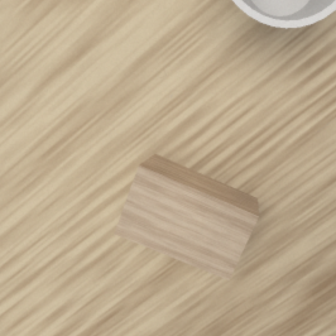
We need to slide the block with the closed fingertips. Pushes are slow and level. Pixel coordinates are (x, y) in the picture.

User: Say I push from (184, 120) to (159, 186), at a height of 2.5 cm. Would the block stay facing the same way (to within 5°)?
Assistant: No.
